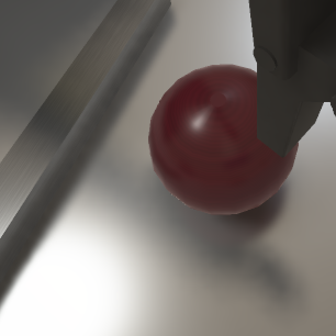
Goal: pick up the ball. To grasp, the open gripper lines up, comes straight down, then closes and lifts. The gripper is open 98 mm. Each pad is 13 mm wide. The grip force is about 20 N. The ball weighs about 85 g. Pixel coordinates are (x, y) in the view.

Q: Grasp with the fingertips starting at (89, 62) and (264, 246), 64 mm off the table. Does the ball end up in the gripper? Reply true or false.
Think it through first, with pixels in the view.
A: Way in: clear.
Between the pads: nothing. They close 4 mm short of it.
Answer: false
